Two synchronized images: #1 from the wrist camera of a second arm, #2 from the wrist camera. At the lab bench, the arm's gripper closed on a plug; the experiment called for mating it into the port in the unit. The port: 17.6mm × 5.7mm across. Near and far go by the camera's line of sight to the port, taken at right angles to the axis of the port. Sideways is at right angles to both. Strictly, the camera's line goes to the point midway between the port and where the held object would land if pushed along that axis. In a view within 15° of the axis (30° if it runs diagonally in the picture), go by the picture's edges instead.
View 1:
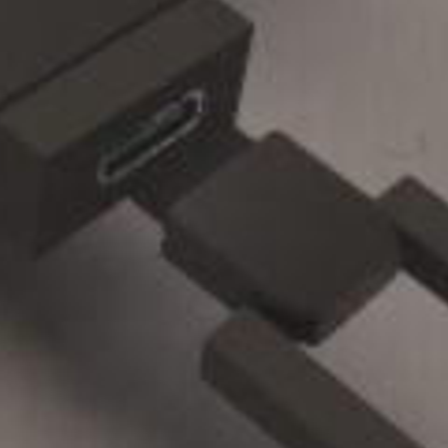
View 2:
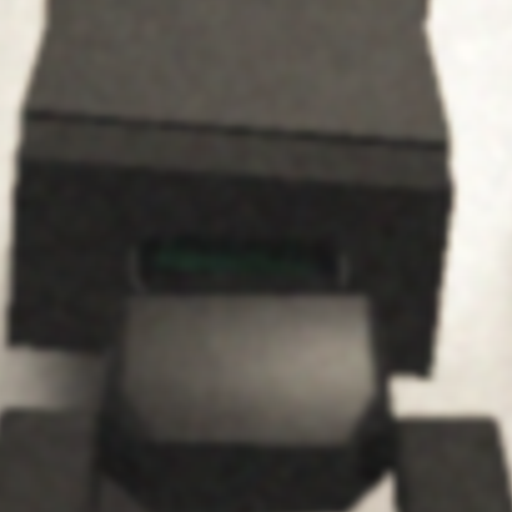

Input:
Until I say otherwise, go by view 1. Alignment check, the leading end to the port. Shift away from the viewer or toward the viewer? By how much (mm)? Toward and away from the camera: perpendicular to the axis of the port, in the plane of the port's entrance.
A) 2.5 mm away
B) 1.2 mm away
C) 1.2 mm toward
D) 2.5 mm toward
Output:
C
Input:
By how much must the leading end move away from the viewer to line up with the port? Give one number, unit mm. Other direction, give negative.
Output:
-1.2
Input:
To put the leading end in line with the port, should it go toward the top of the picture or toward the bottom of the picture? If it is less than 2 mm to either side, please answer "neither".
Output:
neither
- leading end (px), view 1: [175, 156]
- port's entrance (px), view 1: [151, 136]
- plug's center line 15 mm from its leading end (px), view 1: [265, 225]
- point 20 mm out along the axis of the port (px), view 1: [270, 229]
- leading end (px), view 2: [244, 299]
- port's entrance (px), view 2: [238, 269]
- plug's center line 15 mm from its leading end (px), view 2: [246, 383]
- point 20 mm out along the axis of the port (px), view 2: [235, 376]
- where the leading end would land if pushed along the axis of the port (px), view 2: [244, 281]
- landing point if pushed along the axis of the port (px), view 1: [154, 140]
